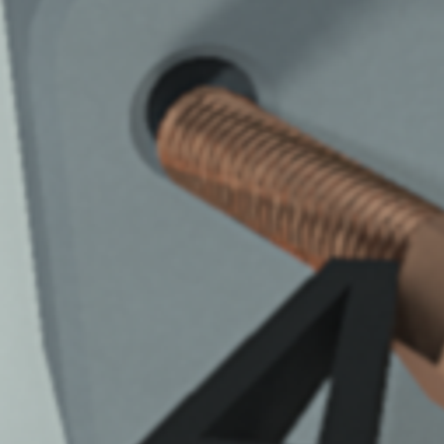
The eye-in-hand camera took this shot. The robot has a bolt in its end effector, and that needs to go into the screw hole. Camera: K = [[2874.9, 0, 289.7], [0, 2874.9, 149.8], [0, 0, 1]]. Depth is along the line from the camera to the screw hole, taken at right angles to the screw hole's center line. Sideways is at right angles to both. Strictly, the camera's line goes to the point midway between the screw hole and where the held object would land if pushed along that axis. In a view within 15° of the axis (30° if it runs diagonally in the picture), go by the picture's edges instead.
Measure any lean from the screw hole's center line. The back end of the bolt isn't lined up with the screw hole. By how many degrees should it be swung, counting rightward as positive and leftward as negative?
-21.2°
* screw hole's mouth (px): [205, 116]
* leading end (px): [202, 136]
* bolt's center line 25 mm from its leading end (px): [402, 254]
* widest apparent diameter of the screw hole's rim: 116 px
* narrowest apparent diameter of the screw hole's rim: 106 px
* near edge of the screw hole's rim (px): [184, 67]
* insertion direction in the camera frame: [-0.18, -0.38, 0.91]
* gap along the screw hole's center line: 4 mm
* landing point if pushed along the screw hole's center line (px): [192, 114]
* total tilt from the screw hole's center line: 22.5°
